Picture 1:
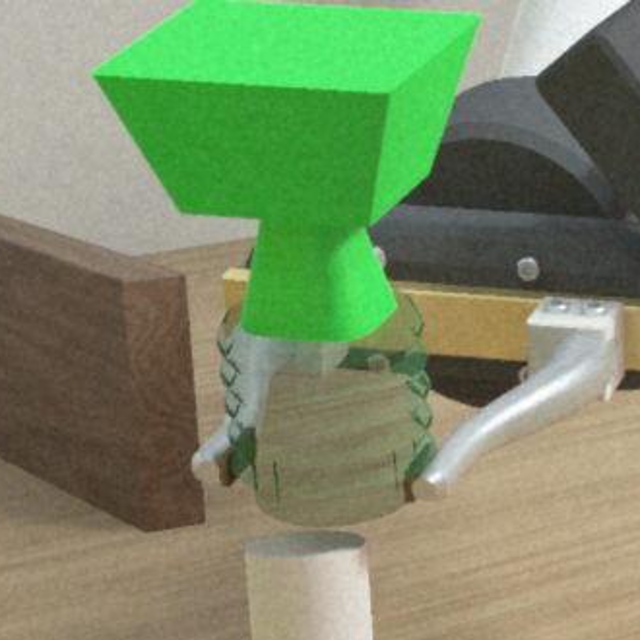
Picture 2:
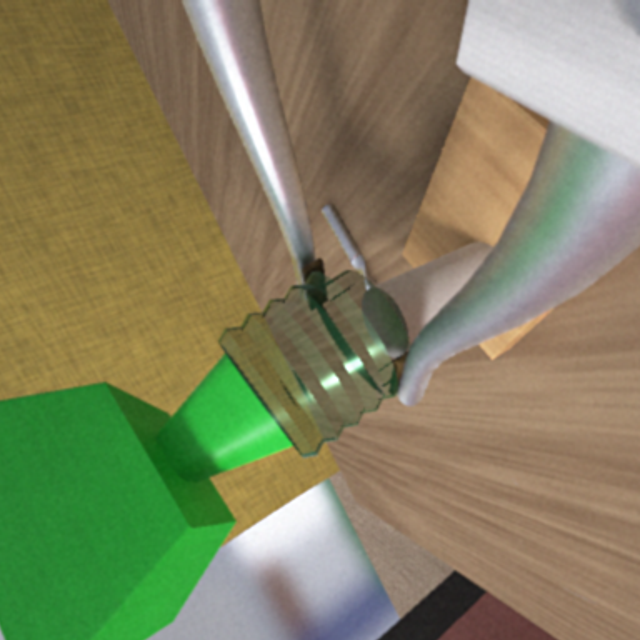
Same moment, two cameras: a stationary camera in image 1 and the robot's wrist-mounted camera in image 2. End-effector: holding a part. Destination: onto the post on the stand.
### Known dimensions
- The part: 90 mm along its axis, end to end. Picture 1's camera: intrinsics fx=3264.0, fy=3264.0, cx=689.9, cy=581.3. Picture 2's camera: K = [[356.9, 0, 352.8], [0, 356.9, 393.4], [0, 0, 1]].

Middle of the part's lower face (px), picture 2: (375, 322)
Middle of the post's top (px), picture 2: (383, 323)
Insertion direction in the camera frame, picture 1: [0.04, 0.97, 0.25]

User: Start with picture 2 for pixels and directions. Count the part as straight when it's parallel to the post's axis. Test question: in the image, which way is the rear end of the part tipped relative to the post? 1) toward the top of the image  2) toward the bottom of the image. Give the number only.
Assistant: 2

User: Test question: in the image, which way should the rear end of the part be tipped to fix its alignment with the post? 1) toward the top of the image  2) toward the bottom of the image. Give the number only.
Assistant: 1
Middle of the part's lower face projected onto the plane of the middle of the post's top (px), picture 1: (340, 533)

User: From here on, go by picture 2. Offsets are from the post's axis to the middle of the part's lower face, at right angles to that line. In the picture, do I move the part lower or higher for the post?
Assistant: Move it lower in the picture.

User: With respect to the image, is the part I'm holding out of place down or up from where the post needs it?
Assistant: up

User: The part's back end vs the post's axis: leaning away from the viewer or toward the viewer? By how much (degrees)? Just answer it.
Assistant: 10° away
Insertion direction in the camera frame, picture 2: [0.81, -0.46, 0.36]
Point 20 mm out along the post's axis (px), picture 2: (329, 350)
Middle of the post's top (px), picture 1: (305, 544)
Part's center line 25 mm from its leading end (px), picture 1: (324, 372)

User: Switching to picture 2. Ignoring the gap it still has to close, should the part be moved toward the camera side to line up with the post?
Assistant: No
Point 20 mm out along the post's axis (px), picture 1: (298, 442)
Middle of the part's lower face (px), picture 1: (337, 491)
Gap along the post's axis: 8.2 mm
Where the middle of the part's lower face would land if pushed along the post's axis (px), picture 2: (398, 311)
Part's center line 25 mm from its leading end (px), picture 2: (300, 374)
